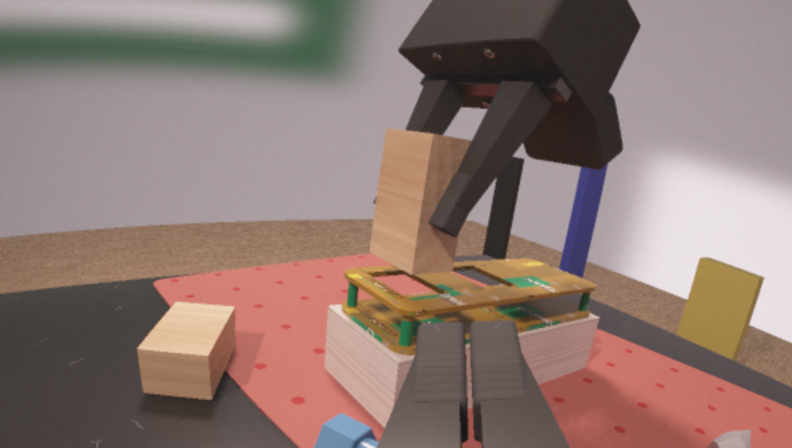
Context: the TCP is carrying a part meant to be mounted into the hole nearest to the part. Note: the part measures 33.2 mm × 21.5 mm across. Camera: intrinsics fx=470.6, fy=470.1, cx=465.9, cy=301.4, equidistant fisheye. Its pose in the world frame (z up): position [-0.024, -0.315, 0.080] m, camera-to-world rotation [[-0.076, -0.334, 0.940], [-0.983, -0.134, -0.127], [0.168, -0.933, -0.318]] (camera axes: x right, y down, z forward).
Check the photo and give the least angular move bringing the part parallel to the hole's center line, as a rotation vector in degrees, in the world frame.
[0, 0, 0]

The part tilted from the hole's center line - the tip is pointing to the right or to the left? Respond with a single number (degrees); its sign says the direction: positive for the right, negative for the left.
0

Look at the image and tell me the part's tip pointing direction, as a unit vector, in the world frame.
[0.00, 0.00, -1.00]

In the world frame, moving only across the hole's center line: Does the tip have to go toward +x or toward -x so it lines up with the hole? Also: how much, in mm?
0.2 mm +x

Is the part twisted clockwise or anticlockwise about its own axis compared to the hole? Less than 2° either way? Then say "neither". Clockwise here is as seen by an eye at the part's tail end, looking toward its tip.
neither

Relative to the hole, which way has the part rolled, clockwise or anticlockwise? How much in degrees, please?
0°
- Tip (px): (409, 261)
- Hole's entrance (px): (406, 282)
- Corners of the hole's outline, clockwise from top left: (365, 272), (405, 269), (449, 293), (407, 297)
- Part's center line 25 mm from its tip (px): (417, 205)
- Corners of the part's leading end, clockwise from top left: (369, 252), (408, 250), (452, 271), (411, 274)
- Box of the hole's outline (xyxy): [365, 269, 449, 297]
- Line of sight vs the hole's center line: 73°
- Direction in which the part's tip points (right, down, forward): [-0.17, 0.93, 0.32]
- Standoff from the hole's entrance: 9.8 mm
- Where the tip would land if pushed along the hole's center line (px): (406, 282)
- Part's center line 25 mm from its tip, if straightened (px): (417, 205)
